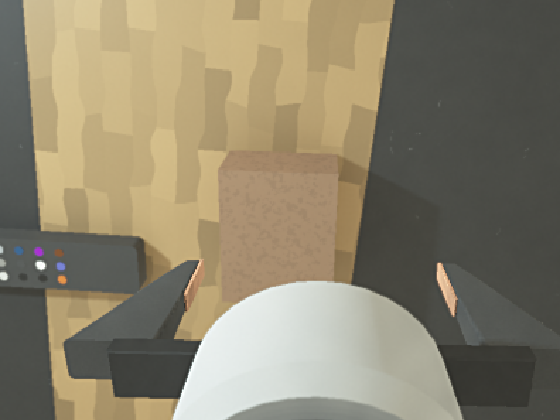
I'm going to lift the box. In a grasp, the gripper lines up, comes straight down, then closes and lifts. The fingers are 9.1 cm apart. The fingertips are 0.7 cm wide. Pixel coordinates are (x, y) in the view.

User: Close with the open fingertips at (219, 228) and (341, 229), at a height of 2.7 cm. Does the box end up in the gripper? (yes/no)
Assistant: yes
